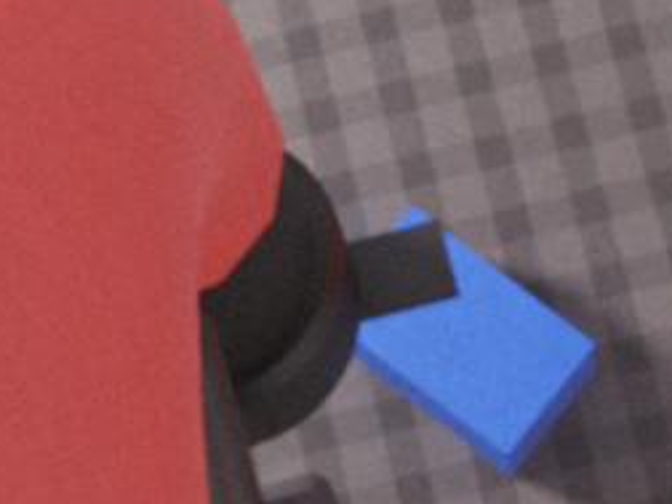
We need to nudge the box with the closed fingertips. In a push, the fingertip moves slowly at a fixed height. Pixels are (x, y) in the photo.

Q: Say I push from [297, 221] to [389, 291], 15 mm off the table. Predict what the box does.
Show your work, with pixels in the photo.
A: In the photo, it goes mostly right.
The center of mass is at [461, 343]. Projected to the push's height, it's at [462, 347].
The push's line passes through the center of mass.
Pushing right, through the center of mass, slides it with almost no turn.
Answer: It slides along with almost no turn.
